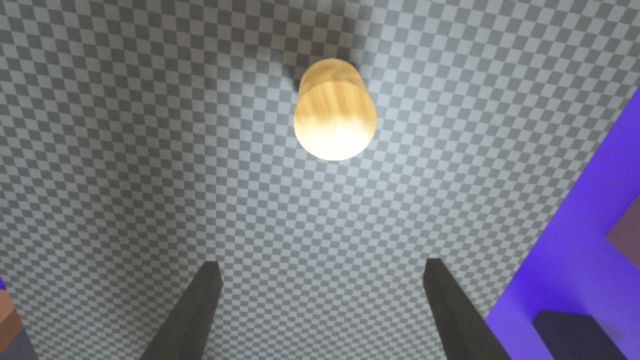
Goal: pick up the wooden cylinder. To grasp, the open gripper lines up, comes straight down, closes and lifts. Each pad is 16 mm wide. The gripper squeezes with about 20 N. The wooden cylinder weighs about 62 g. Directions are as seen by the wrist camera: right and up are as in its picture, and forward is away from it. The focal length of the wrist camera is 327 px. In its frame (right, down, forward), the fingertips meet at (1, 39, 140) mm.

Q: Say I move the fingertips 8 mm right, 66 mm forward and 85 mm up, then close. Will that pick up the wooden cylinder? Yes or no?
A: Yes
